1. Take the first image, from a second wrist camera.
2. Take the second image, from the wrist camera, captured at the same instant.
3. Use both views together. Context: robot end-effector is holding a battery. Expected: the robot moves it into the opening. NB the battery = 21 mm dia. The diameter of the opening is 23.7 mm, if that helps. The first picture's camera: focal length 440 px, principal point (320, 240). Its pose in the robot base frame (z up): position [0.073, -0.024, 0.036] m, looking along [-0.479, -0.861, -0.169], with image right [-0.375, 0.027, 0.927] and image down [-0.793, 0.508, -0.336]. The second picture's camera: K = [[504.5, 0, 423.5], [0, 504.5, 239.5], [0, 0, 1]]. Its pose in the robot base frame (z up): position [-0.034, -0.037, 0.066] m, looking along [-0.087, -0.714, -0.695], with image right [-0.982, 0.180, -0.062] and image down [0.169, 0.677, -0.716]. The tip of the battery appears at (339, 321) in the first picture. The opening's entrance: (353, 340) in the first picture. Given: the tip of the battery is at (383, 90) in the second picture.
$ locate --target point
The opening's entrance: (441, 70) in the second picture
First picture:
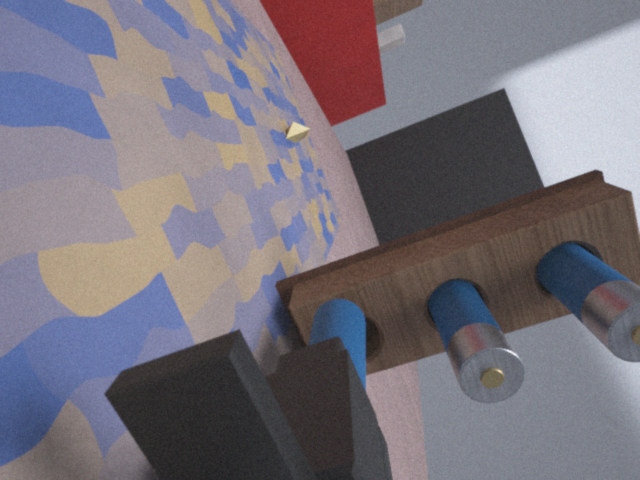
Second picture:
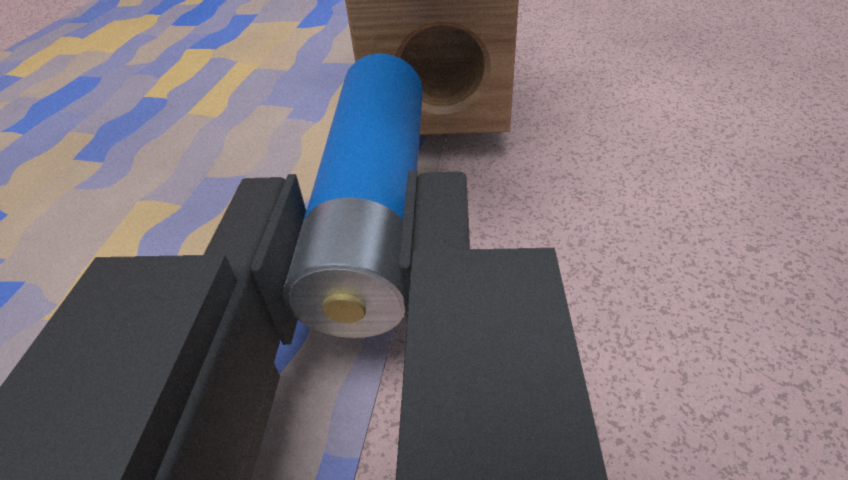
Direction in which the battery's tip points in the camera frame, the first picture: [0.09, -0.33, 0.94]
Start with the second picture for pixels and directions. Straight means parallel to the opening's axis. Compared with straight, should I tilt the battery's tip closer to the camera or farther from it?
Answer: Farther from the camera.
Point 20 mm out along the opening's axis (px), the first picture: (354, 367)
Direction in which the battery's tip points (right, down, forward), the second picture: [0.04, -0.72, 0.69]
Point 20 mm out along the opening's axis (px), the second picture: (441, 107)
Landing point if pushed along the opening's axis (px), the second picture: (386, 74)
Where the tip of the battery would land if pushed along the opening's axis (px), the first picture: (339, 310)
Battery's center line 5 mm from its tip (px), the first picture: (338, 328)
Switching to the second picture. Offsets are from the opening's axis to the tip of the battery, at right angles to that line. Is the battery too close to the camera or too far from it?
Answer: Too far
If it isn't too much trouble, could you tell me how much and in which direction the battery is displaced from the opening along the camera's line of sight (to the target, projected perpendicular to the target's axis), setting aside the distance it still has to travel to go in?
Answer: 3.1 mm away from the camera
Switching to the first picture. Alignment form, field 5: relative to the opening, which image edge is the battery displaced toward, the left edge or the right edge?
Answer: Left edge
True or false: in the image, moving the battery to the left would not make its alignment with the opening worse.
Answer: False
